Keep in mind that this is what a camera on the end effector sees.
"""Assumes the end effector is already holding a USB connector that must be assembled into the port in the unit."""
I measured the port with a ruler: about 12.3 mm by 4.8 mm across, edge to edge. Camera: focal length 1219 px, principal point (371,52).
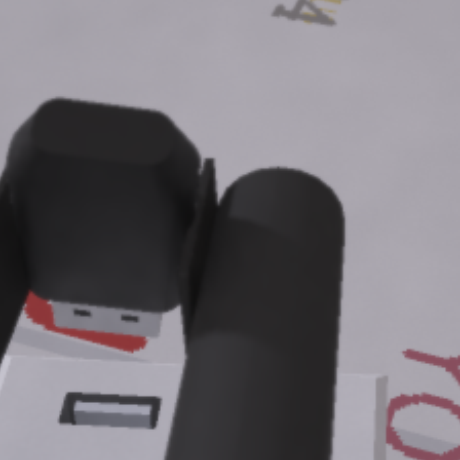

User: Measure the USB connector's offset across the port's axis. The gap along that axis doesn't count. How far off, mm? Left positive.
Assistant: -1.4 mm
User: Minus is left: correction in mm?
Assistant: -1.4 mm
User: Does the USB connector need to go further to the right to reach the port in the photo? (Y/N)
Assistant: N
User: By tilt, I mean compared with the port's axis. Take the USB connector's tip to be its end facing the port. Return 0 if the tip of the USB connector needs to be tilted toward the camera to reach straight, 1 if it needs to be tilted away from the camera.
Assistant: 0
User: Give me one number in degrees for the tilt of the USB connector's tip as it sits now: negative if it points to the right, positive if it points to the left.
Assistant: +1.6°
